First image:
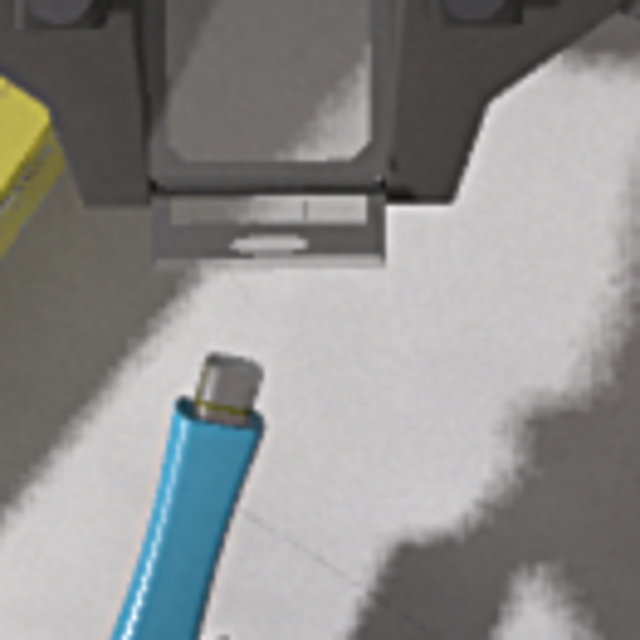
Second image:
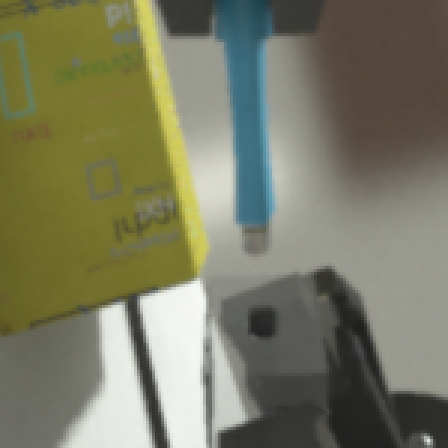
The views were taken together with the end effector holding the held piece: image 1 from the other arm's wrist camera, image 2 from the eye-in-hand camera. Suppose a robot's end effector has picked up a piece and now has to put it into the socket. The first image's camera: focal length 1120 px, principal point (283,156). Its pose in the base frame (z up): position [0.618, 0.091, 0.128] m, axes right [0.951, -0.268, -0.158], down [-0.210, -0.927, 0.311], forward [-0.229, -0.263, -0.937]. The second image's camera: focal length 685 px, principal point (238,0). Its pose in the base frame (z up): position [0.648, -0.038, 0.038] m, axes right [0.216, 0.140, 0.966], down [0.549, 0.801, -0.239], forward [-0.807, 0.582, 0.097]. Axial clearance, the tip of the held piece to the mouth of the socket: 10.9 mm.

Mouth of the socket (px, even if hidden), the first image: (269,244)
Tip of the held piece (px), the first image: (235,363)
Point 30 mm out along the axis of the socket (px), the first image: (272,565)
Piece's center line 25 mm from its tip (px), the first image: (164,610)
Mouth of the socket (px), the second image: (262,321)
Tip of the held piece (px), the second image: (257,247)
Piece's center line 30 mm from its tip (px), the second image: (245,43)
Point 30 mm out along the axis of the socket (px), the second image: (256,145)
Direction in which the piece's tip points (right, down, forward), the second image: [0.06, 0.99, 0.08]
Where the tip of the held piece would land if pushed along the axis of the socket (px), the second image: (259,304)
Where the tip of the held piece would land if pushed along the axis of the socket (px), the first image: (233,243)

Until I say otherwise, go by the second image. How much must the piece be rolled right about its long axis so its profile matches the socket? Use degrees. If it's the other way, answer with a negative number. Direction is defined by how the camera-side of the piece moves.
13

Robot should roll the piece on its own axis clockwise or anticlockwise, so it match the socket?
anticlockwise

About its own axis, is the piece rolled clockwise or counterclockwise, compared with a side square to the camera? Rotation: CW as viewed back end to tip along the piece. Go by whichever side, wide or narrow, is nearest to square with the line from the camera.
Clockwise

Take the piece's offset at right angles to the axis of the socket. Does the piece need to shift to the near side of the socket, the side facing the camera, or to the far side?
near

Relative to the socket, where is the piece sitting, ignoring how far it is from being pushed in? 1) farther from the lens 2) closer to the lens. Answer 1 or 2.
1

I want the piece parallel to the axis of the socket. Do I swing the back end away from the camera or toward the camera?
Toward

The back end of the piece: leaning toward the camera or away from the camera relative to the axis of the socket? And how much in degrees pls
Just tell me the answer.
Away, 16°
